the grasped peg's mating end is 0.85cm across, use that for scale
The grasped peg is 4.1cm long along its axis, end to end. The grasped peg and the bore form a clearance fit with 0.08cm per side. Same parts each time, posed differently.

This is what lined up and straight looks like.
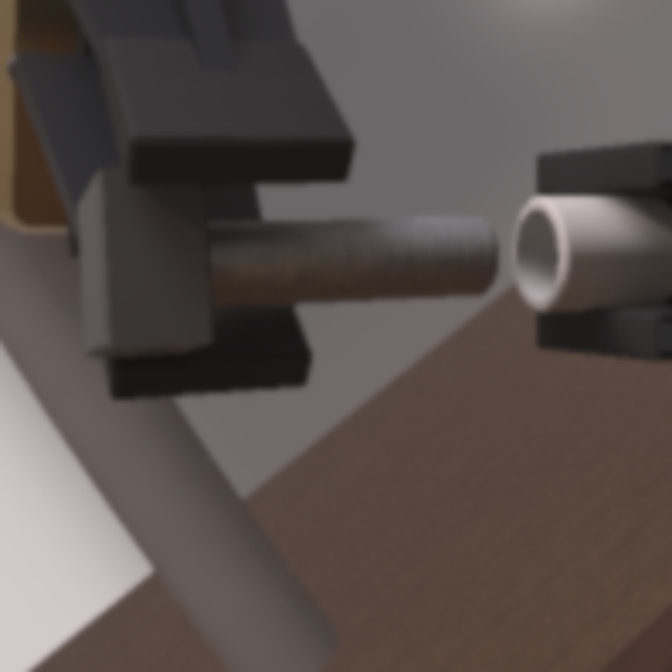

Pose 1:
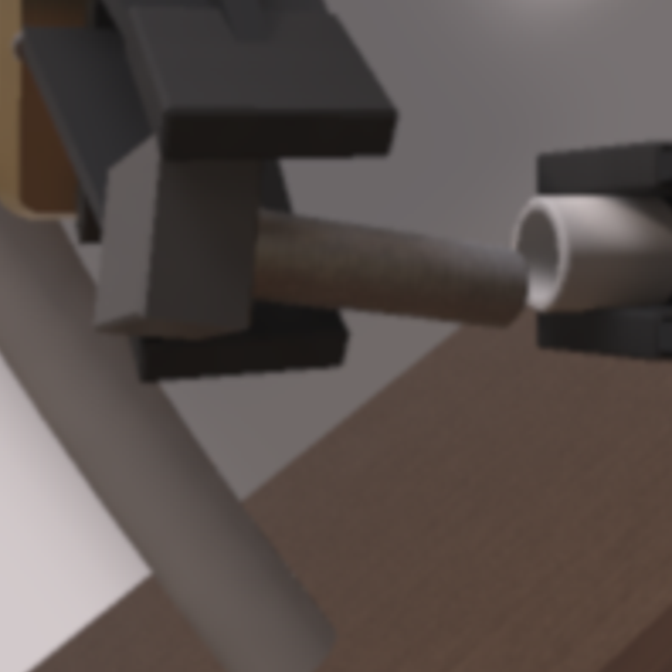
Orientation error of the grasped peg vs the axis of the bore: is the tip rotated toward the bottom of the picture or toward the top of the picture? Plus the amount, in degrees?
Down, 9°

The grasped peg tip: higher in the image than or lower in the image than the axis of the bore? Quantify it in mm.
Lower, 3.6 mm

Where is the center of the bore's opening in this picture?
x=536, y=254

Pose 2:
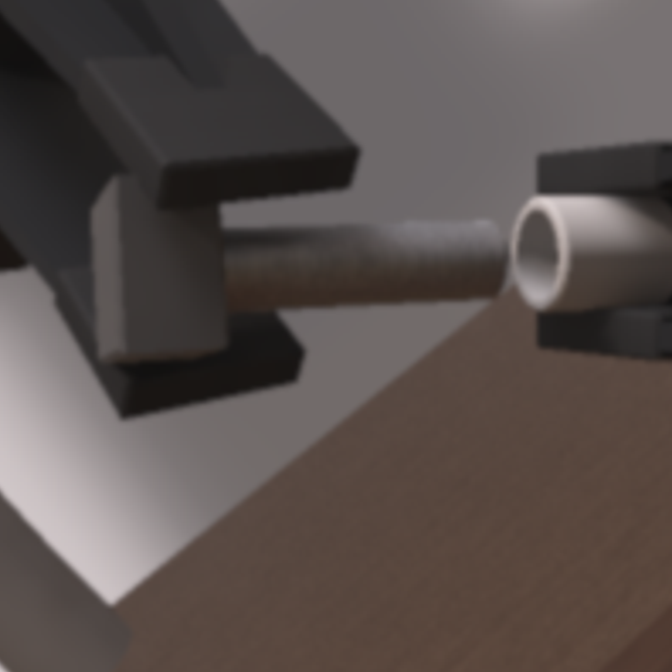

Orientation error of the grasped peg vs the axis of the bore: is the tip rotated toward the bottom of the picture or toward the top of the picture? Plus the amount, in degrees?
0°

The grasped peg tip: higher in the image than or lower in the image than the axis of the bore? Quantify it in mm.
Lower, 0.5 mm

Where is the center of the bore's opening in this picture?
x=536, y=254

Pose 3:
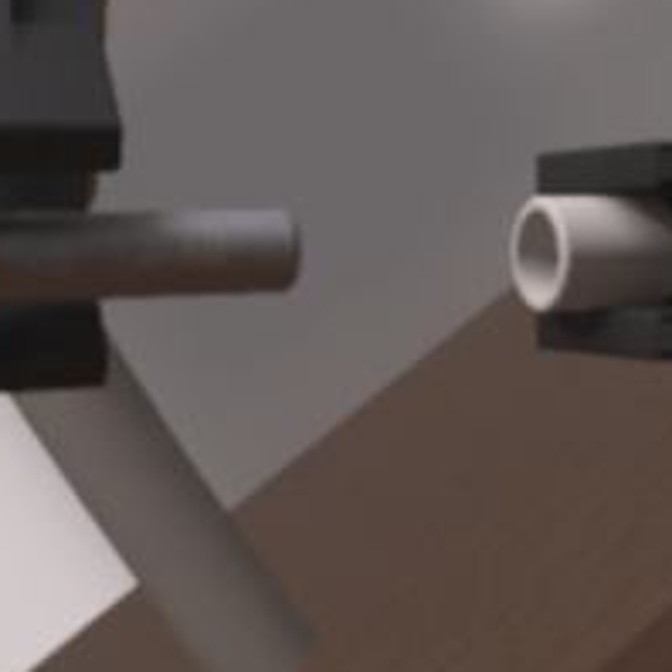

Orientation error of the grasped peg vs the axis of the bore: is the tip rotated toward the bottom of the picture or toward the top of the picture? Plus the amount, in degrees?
0°

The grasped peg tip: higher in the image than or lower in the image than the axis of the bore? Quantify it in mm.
Higher, 1.2 mm

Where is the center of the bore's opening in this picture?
x=536, y=254

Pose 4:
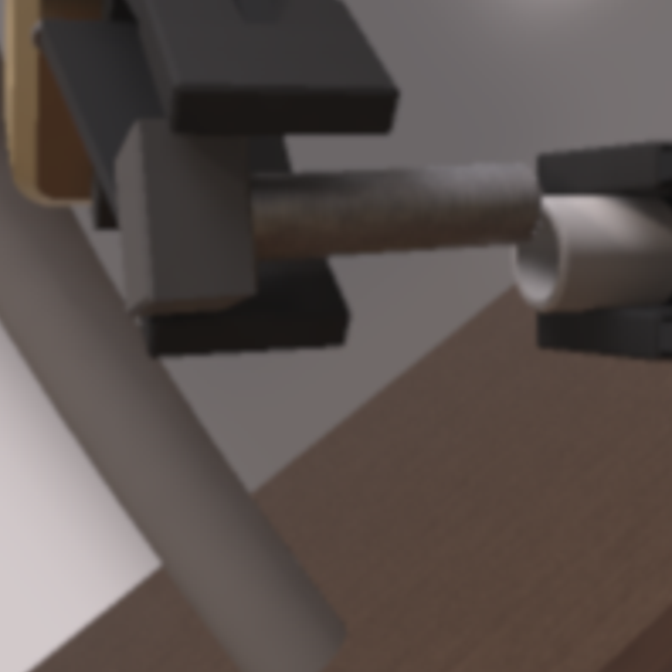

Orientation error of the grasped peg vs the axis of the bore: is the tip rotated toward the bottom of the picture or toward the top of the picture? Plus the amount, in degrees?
Up, 2°

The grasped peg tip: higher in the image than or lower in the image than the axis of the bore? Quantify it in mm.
Higher, 5.4 mm

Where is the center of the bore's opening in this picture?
x=536, y=254

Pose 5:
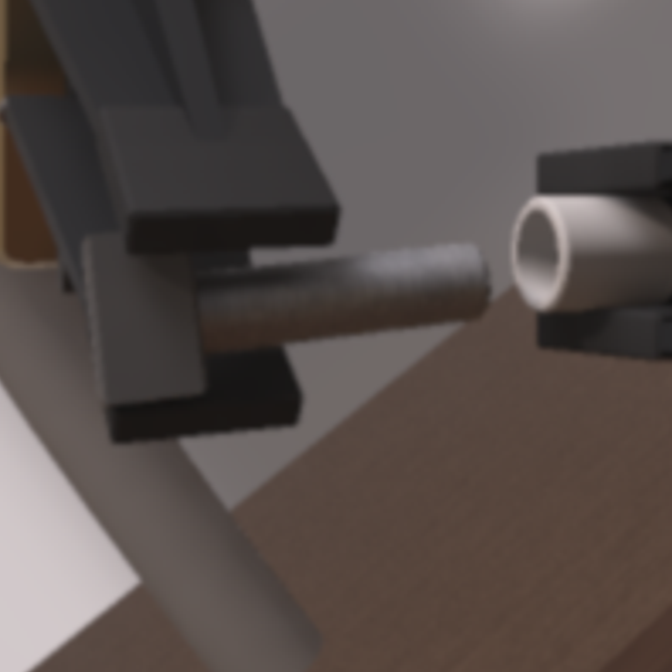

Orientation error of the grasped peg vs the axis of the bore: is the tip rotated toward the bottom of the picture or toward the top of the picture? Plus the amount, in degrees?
Up, 4°

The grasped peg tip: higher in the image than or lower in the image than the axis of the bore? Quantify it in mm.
Lower, 2.6 mm

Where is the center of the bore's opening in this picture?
x=536, y=254

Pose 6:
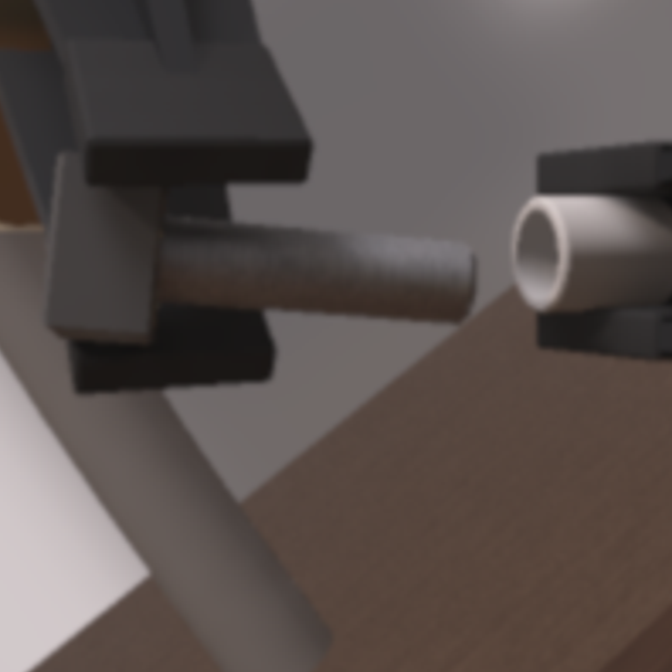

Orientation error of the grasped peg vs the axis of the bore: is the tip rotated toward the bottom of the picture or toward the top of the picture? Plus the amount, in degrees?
Down, 7°

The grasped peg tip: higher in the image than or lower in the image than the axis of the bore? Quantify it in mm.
Lower, 2.9 mm

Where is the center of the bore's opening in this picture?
x=536, y=254

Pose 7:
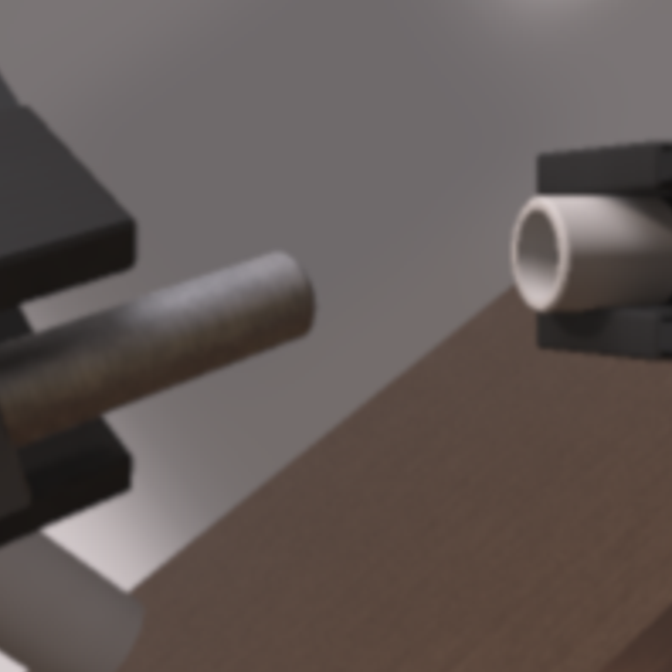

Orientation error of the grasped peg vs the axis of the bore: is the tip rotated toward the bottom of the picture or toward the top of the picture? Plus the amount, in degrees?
Up, 15°

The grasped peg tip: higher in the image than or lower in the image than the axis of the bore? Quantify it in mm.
Lower, 2.9 mm

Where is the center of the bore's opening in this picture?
x=536, y=254
